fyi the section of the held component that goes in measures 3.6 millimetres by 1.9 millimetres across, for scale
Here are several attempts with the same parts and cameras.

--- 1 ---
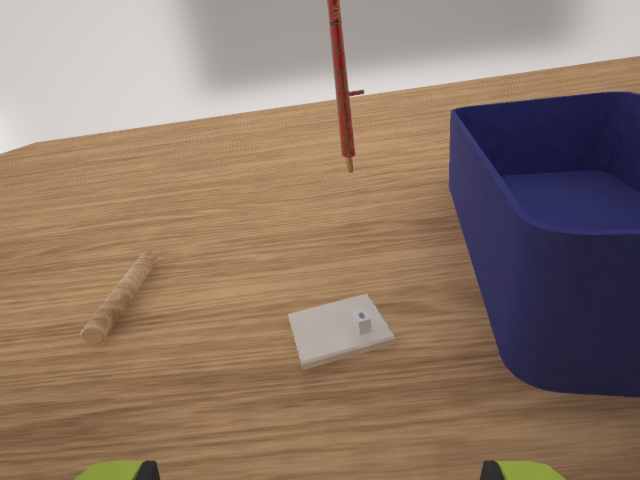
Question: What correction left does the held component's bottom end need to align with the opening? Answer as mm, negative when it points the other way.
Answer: 1.1

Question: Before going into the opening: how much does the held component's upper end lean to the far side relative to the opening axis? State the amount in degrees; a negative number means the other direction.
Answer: 0

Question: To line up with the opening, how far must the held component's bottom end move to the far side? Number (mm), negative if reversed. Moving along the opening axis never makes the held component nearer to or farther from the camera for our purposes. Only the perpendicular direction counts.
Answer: 3.0

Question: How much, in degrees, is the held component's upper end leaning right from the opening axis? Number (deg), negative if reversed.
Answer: 0

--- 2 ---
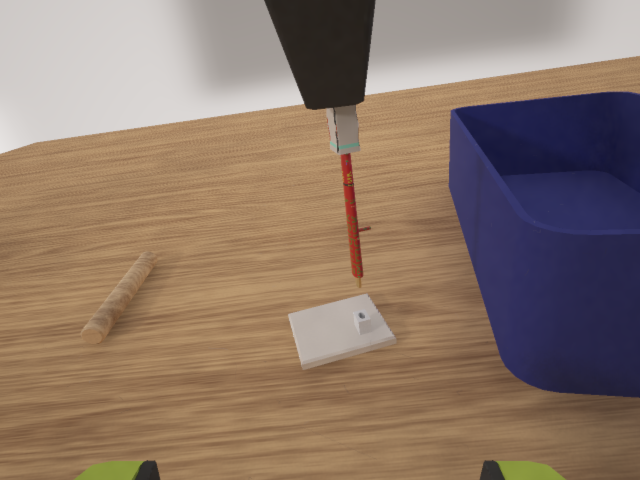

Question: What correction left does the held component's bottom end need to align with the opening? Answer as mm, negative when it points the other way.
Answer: 0.1

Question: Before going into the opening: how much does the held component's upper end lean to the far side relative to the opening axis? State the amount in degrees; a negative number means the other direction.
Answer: 0

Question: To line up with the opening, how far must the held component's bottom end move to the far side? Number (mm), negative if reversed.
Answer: 0.0

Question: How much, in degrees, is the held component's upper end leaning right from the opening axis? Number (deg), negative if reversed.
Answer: 0

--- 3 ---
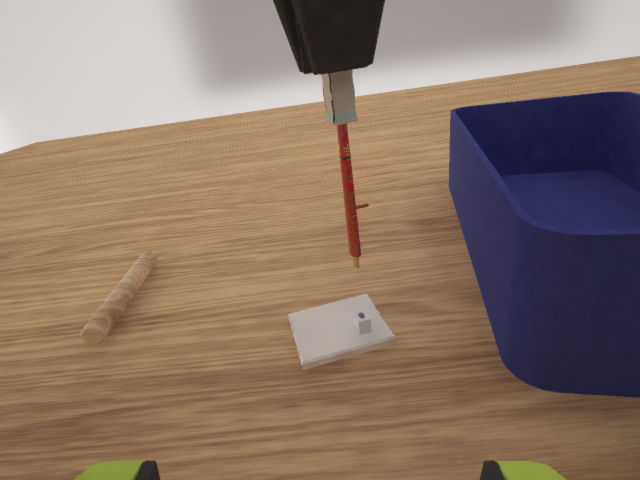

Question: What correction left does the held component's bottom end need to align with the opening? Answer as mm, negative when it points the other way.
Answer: 0.0

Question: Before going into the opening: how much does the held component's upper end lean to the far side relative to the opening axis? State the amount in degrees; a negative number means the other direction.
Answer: 0

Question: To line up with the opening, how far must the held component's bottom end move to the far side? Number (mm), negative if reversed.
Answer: 0.0

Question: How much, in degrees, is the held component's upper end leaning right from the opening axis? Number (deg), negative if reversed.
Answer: 0

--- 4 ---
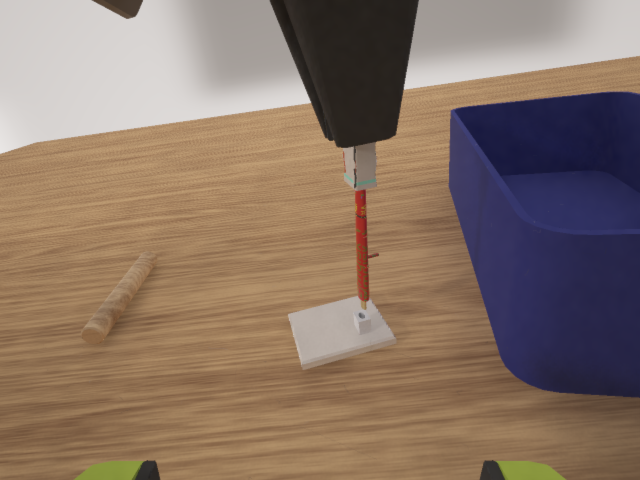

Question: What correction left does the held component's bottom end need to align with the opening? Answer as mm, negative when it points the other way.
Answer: 1.1

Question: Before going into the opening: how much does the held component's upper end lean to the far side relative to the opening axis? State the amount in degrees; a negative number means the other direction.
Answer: -4

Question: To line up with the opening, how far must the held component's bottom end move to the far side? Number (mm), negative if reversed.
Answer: 0.3

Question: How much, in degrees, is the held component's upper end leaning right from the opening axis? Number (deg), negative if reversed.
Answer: 3

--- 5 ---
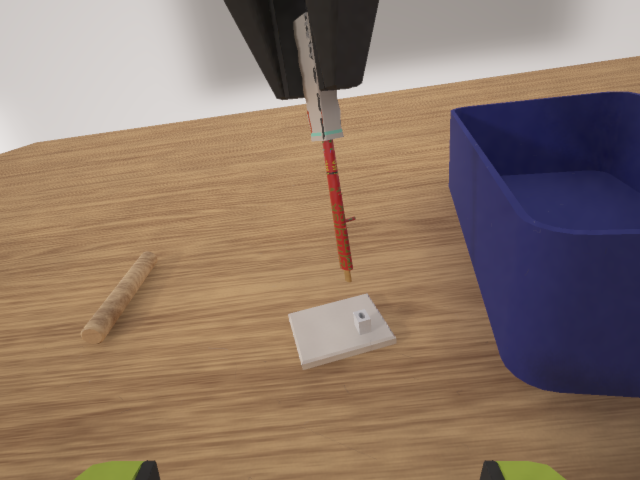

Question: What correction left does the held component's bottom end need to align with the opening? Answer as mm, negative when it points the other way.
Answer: -3.4

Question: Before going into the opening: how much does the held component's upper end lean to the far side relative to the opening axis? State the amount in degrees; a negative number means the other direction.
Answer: 8

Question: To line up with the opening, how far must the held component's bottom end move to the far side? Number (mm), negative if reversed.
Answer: 0.7

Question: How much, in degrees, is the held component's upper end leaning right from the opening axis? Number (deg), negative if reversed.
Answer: -2

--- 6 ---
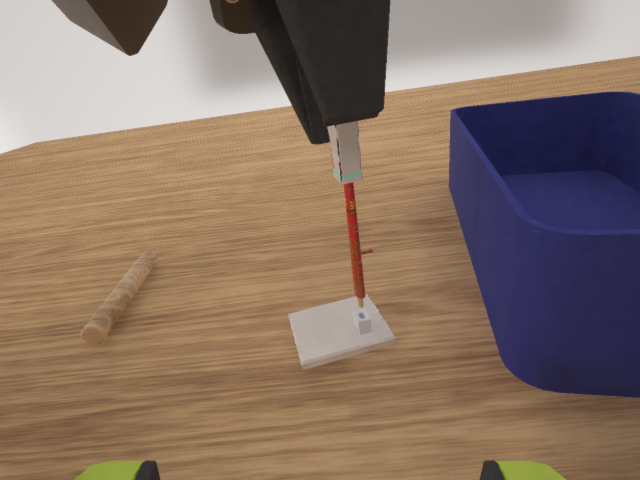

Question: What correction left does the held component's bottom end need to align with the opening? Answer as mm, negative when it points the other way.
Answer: 0.1

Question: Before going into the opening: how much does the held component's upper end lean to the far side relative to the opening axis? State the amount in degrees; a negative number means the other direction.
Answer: 0

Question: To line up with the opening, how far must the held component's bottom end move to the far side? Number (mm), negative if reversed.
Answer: 0.0

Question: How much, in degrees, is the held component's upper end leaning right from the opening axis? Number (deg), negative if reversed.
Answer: 0

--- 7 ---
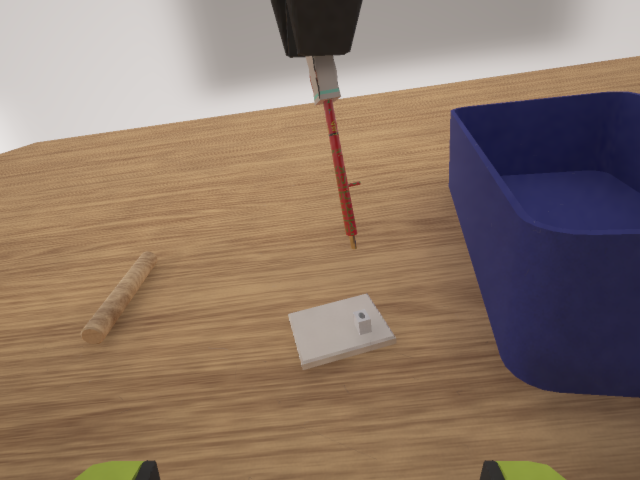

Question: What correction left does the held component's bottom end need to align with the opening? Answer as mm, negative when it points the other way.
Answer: -0.2

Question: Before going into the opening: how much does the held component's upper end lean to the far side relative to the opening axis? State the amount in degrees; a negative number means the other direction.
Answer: 14

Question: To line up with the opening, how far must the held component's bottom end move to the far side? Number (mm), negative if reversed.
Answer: -2.0

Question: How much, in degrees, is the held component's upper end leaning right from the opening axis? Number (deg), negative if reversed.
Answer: -4

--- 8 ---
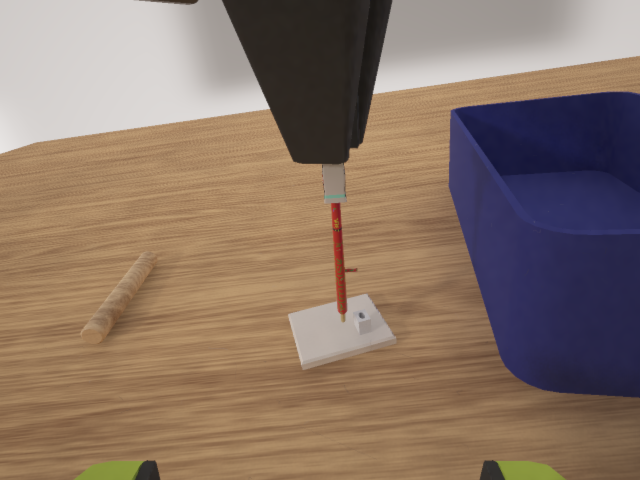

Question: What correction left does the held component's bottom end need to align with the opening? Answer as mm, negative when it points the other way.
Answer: -7.1

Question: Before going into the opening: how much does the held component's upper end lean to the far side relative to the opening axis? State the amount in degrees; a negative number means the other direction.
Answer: -1

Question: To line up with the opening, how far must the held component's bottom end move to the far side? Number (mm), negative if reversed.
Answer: 1.5

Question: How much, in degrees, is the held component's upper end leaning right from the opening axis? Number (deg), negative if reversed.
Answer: 3
